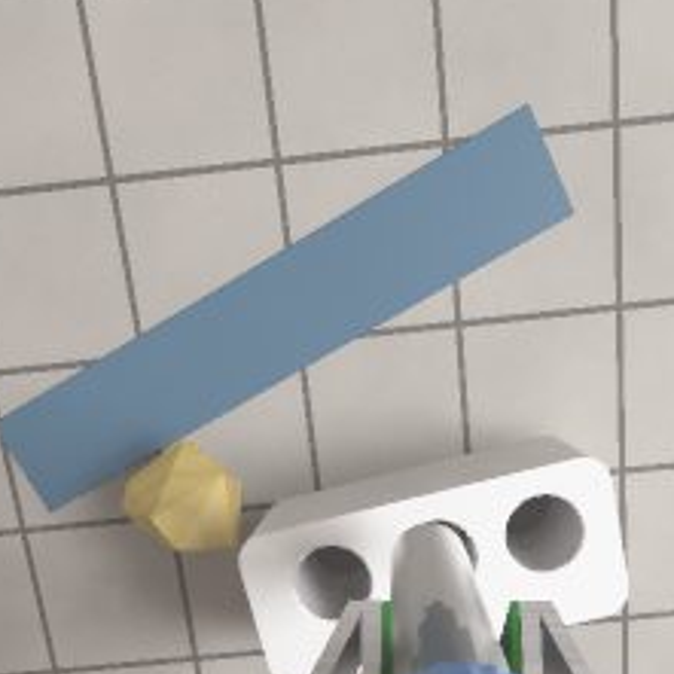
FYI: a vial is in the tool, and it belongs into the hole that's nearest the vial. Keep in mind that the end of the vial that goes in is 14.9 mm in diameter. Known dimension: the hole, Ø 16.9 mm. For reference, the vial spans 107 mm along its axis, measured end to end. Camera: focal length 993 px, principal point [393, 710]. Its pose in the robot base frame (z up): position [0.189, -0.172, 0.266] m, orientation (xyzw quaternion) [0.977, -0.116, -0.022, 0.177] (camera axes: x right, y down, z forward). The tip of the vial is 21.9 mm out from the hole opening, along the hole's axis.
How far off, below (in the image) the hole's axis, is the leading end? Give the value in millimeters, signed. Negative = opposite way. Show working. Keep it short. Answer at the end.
Leading end at [428, 559], hole at [437, 559]
Gap along the axis ≈ 21.9 mm
Pushed straight in, it lands at [425, 538]
Its miss has a component of 20.5 px toward the top of the picture
Scale that way ≈ 4.56 px/mm
Offset = 20.5 / 4.56 = 4.5 mm
Final answer: -4.5

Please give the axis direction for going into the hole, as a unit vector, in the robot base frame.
[0.00, 0.00, -1.00]

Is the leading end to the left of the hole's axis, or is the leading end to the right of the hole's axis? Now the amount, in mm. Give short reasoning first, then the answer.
Leading end at [428, 559], hole at [437, 559]
Gap along the axis ≈ 21.9 mm
Pushed straight in, it lands at [425, 538]
Its miss has a component of 12.3 px to the left
Scale that way ≈ 4.59 px/mm
Offset = 12.3 / 4.59 = 2.7 mm
Final answer: 2.7 mm left

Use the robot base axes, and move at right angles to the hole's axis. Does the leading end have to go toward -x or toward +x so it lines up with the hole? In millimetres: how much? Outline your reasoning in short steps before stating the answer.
Move to the right ≈ 2.7 mm, along [0.97, -0.23, 0.00]
Move toward the bottom of the picture ≈ 4.5 mm, along [-0.23, -0.97, 0.00]
x: 2.7 × 0.97 + 4.5 × -0.23 = 1.6 mm
Final answer: 1.6 mm +x
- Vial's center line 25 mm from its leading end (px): [433, 590]
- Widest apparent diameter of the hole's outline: 77 px
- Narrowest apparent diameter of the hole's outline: 75 px
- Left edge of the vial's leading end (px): [394, 559]
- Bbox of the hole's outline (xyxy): [399, 521, 475, 596]
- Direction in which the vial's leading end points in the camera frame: [0.00, -0.35, 0.94]
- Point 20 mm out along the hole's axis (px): [441, 580]
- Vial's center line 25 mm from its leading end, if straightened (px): [432, 590]
